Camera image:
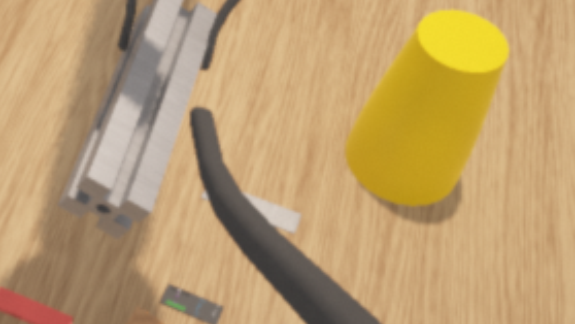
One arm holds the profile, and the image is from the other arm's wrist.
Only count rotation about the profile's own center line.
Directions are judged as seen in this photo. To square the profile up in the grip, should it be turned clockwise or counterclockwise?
counterclockwise
